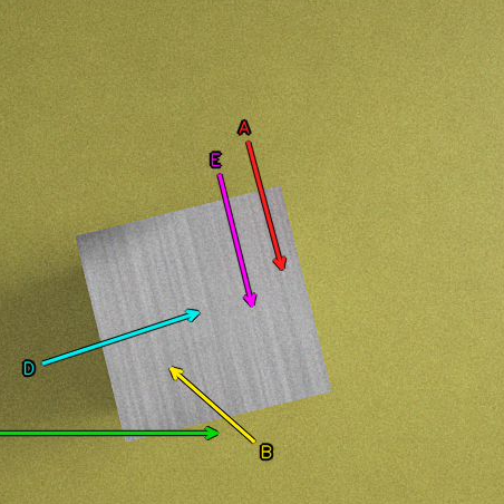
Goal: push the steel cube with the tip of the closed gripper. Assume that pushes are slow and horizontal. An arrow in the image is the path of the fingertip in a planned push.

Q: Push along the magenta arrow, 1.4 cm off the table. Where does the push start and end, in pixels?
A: From (219, 175) to (251, 304)

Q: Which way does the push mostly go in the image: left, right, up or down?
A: down

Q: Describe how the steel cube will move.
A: It slides, and turns clockwise by about 35° (seen from above).
